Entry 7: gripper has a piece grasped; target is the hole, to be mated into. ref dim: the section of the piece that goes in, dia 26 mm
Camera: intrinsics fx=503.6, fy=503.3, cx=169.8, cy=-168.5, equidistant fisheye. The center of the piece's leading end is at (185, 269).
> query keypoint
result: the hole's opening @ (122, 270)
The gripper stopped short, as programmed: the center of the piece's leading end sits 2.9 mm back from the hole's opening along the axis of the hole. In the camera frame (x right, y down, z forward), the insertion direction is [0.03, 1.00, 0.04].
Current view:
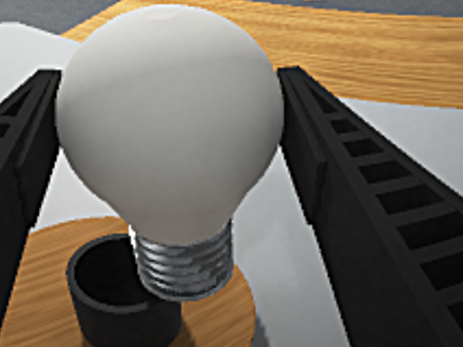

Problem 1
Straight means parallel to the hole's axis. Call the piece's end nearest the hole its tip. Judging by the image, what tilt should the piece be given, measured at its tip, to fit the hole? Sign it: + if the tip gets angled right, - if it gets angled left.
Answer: -2.5°
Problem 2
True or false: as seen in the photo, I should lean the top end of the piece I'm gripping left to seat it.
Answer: False
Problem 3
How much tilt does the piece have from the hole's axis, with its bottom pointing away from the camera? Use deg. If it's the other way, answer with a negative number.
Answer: -1.5
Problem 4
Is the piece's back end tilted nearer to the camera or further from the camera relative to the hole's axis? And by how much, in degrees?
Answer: further, 1.5°
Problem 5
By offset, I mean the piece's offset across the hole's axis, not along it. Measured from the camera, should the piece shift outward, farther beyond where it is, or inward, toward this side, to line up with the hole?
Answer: Outward
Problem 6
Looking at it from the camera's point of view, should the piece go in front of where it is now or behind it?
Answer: behind
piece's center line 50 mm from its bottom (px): (171, 134)
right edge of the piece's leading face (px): (229, 263)
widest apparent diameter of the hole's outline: 98 px
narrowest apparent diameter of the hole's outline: 68 px
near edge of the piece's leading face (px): (190, 300)
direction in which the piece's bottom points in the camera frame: [0.07, 1.00, 0.02]
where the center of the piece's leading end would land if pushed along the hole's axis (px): (185, 275)
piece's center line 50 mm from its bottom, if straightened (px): (182, 137)
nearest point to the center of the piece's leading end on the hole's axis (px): (121, 264)
